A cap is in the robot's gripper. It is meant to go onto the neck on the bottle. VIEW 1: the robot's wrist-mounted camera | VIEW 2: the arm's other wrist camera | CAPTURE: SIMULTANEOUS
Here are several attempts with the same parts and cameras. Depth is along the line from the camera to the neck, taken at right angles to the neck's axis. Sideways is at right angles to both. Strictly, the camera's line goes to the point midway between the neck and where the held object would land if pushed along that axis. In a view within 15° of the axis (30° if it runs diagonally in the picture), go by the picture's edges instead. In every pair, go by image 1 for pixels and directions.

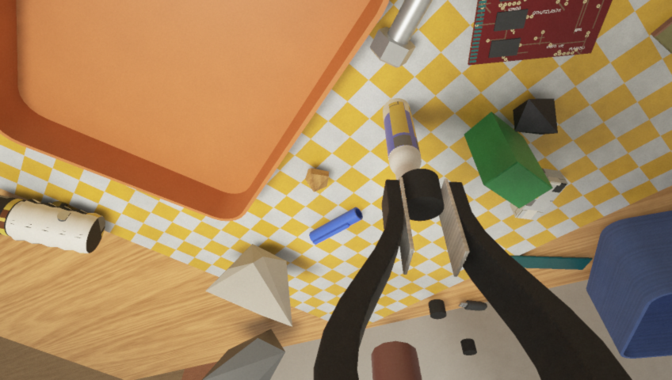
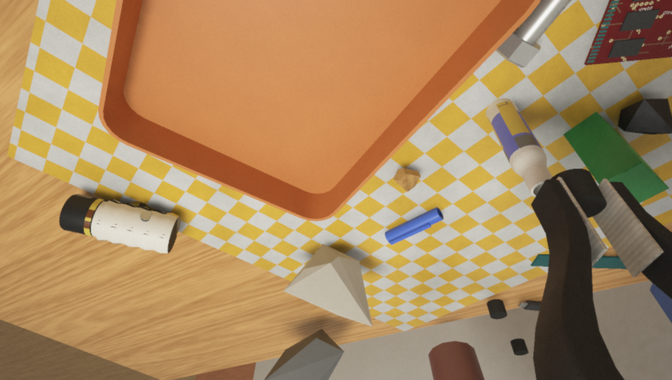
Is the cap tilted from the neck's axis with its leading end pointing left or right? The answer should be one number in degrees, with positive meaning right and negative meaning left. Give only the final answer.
2
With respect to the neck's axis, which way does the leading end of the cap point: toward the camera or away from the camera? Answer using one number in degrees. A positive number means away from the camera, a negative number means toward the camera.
-6
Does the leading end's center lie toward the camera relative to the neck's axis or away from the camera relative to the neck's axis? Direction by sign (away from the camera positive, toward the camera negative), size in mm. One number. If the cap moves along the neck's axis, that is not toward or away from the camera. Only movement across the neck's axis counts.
-14

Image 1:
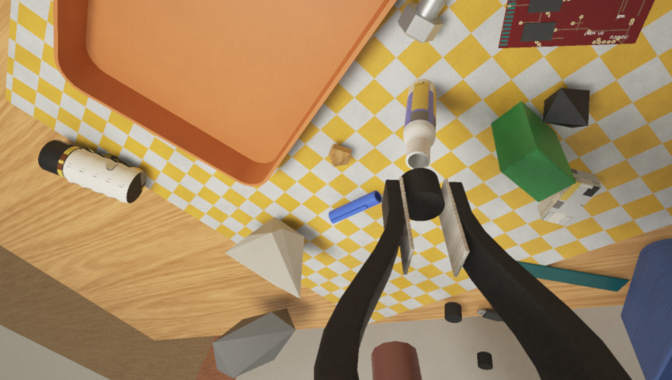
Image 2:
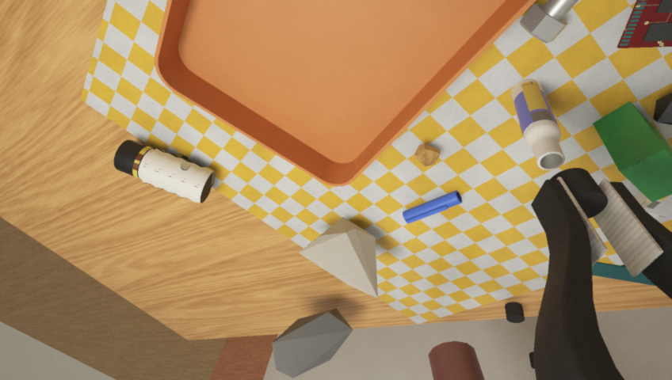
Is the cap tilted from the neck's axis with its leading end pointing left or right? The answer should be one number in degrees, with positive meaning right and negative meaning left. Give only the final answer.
-10
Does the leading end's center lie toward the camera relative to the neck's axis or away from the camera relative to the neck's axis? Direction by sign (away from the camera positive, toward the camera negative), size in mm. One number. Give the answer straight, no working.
-5

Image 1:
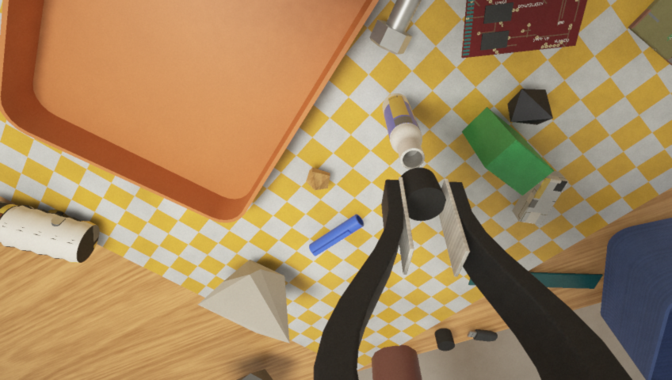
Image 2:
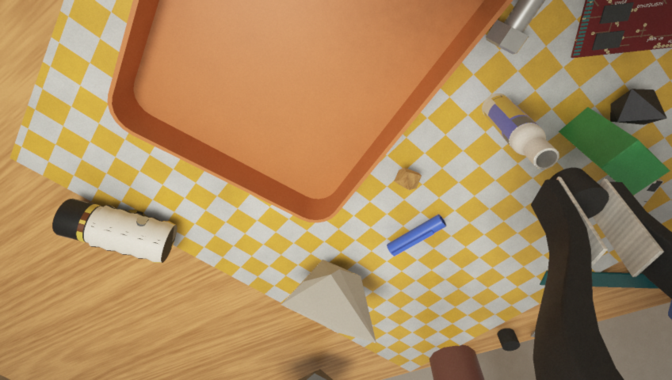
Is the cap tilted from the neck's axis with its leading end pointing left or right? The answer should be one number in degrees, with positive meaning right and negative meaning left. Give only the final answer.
-3
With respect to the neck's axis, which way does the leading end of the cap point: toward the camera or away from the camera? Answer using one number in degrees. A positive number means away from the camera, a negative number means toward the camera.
-3

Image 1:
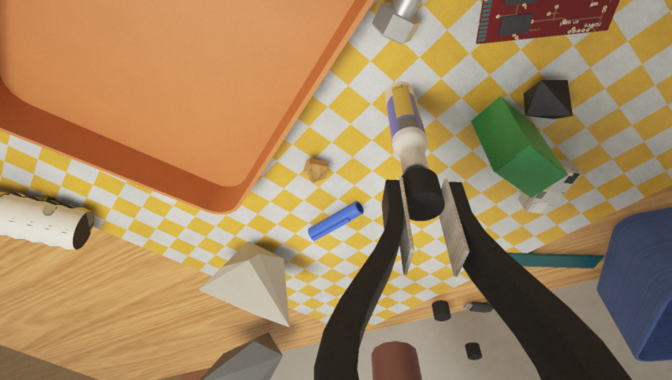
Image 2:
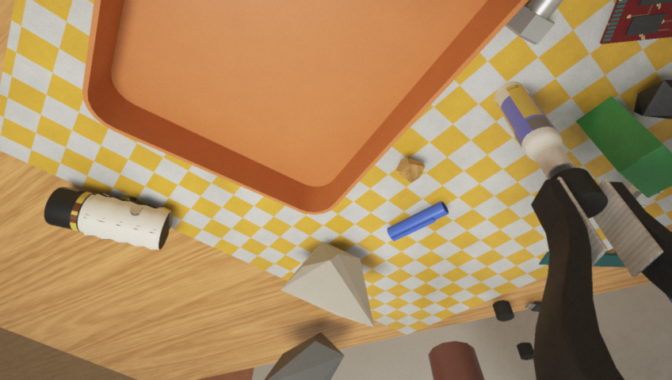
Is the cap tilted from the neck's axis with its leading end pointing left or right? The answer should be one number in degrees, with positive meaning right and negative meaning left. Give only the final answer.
0
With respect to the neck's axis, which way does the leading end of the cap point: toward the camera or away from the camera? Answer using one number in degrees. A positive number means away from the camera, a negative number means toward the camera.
0
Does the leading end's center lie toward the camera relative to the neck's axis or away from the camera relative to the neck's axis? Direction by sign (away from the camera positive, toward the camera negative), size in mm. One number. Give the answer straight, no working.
0

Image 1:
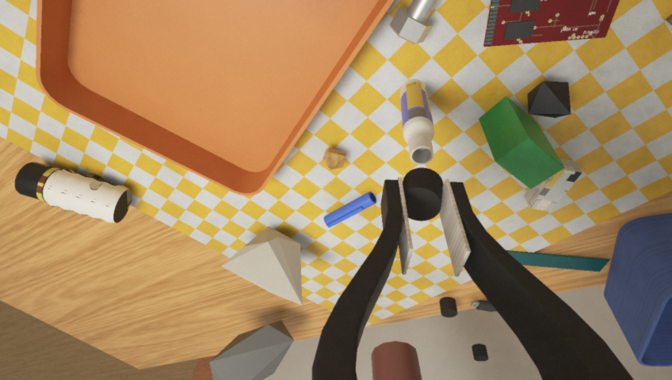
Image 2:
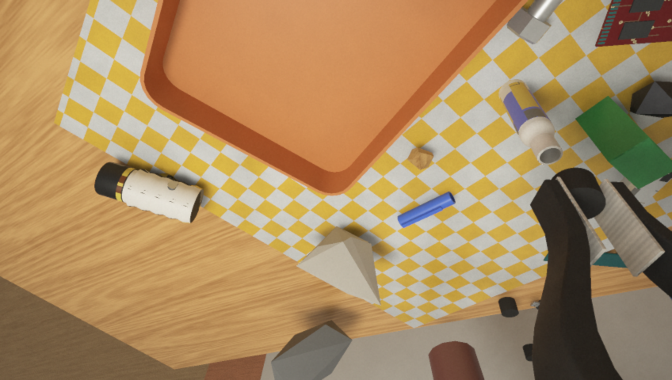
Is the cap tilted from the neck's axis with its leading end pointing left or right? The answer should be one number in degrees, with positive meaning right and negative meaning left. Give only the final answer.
9
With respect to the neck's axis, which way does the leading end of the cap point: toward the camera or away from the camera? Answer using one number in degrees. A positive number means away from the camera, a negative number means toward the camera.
7
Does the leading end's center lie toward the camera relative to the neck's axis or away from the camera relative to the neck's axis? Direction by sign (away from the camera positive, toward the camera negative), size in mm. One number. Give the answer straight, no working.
-6

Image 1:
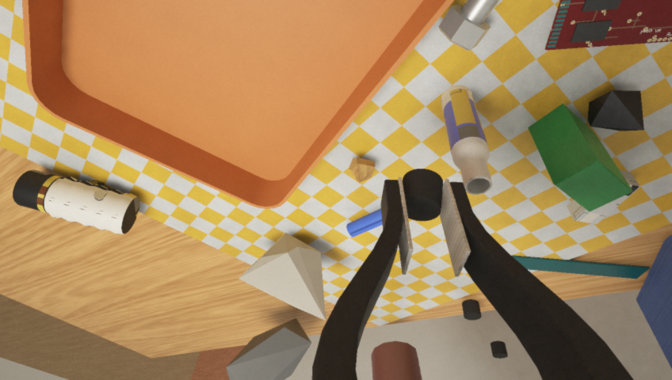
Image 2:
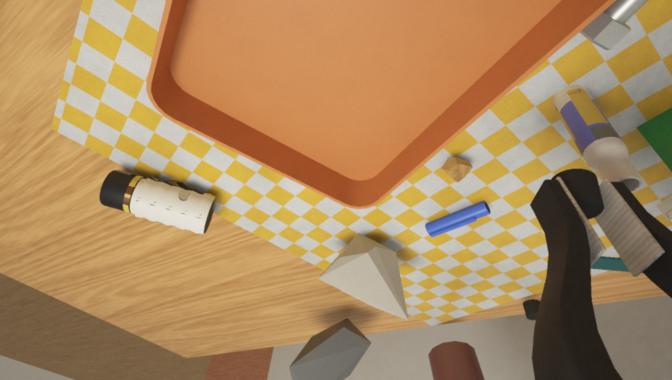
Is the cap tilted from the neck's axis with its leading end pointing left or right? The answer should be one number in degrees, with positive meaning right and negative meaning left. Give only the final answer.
10
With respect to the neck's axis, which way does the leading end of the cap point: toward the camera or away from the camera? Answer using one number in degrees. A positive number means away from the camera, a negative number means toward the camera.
-3
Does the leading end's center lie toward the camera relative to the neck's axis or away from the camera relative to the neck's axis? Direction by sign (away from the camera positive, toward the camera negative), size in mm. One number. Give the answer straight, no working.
-12
